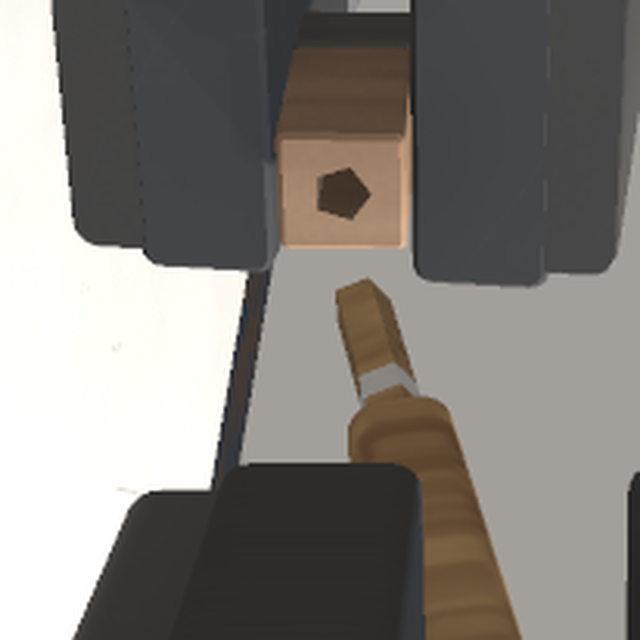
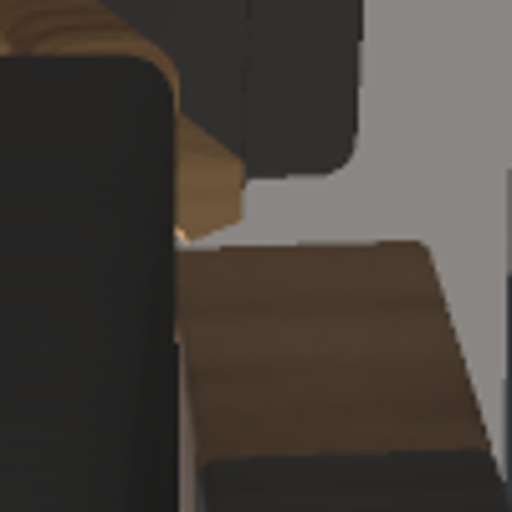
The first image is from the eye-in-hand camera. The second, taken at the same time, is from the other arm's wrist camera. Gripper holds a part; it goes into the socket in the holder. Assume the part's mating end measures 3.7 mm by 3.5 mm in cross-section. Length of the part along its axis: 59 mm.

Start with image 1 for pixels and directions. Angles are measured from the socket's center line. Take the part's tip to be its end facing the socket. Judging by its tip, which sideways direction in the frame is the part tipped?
Left

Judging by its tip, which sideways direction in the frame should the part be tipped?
Right

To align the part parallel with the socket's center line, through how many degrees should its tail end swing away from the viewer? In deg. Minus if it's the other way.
-5

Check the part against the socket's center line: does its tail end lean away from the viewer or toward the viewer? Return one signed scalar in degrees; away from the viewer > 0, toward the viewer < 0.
+5

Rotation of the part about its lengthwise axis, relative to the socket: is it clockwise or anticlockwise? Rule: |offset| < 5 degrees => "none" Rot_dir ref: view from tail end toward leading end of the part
none
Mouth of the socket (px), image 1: (341, 193)
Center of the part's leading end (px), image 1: (360, 301)
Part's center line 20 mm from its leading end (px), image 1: (417, 495)
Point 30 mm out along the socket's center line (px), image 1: (311, 413)
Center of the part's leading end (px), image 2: (204, 195)
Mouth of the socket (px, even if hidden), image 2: (297, 359)
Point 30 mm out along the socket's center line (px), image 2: (232, 63)
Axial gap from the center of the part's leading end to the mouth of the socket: 15.6 mm
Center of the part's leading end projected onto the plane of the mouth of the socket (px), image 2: (235, 364)
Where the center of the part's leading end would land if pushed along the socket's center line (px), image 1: (372, 195)
